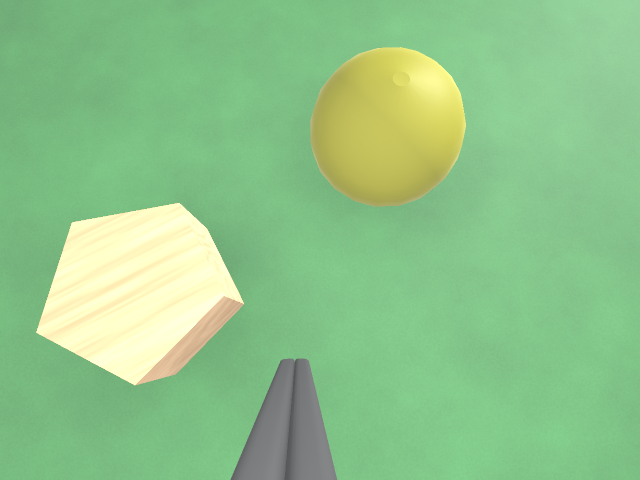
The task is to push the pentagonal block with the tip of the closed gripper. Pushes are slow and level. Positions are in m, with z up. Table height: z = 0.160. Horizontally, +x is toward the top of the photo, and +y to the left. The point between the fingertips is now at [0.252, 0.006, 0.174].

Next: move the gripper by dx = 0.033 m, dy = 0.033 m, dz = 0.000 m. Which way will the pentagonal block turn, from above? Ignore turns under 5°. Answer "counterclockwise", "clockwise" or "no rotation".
counterclockwise
